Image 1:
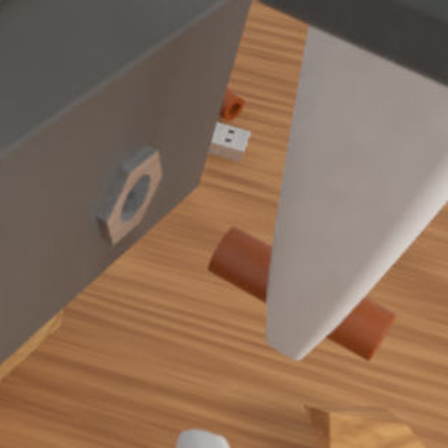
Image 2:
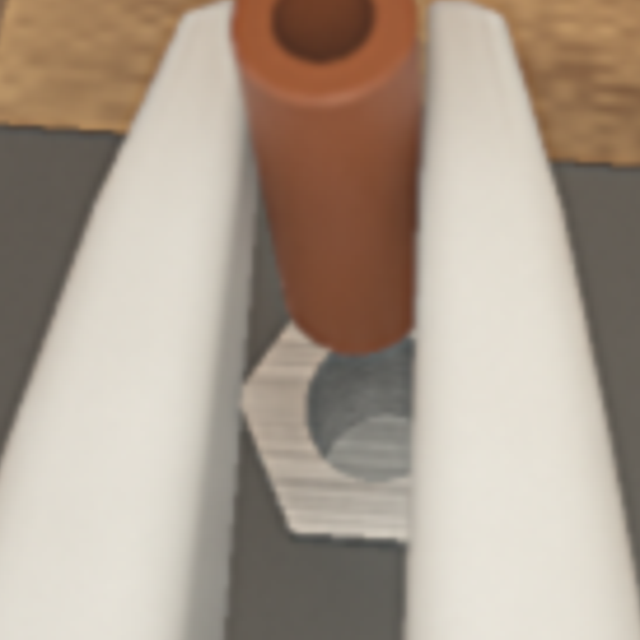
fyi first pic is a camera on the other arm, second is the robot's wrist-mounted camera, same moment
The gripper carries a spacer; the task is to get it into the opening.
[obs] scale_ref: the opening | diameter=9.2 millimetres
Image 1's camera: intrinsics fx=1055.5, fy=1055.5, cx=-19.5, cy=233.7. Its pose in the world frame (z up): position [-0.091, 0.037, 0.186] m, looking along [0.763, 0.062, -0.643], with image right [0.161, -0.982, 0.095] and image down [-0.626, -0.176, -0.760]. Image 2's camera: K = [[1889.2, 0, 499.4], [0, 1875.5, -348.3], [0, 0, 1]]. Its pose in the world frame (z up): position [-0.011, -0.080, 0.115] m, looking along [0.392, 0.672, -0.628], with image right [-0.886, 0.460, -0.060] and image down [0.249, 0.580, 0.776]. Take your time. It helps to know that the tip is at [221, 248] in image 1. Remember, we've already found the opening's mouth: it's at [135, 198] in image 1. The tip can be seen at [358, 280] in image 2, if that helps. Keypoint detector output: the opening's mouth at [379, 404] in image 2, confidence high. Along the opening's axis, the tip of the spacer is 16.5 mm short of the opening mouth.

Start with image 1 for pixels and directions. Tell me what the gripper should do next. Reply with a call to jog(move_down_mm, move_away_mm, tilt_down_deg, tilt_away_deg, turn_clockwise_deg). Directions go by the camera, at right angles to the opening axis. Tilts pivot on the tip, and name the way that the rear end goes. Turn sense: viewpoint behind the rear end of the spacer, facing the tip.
jog(-0.8, -1.8, -1, -3, 0)
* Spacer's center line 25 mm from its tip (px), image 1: [362, 326]
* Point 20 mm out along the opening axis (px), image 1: [240, 253]
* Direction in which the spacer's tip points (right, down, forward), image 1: [-0.79, -0.48, 0.37]
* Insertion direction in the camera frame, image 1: [-0.78, -0.46, 0.42]
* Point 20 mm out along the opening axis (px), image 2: [369, 288]
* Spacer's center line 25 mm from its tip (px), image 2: [328, 55]
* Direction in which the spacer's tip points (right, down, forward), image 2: [0.00, 0.67, 0.74]
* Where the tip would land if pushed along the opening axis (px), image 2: [367, 376]
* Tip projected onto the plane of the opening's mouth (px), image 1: [136, 204]
